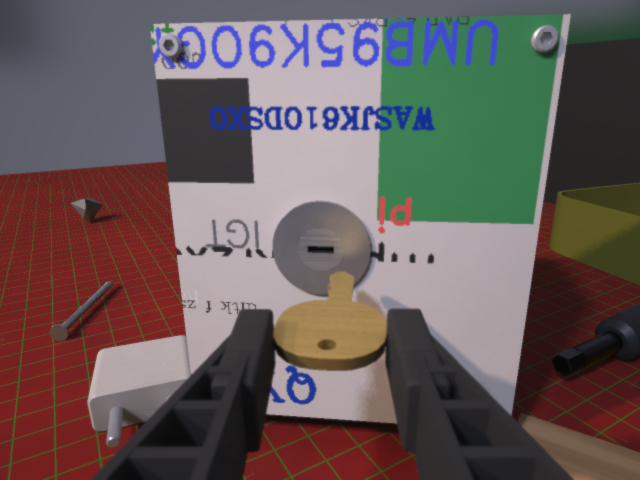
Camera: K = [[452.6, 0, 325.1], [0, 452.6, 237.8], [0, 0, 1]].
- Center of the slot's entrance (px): [320, 249]
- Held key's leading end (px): [341, 274]
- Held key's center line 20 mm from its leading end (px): [334, 308]
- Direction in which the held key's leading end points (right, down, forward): [0.11, -0.34, 0.93]
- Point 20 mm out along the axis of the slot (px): [311, 275]
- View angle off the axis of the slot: 21°
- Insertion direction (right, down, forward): [0.11, -0.31, 0.94]
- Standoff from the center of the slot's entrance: 7.2 mm
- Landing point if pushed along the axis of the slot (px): [343, 265]
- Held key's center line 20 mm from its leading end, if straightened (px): [334, 306]
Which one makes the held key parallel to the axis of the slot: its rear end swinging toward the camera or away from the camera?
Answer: Toward
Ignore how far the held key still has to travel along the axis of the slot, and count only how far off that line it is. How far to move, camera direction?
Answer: 2.9 mm toward the camera.
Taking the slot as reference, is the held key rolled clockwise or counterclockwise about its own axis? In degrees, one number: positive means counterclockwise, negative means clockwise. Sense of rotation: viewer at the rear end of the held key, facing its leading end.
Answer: 0
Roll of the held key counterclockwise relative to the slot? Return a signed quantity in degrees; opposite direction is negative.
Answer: 0
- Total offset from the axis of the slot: 8.2 mm
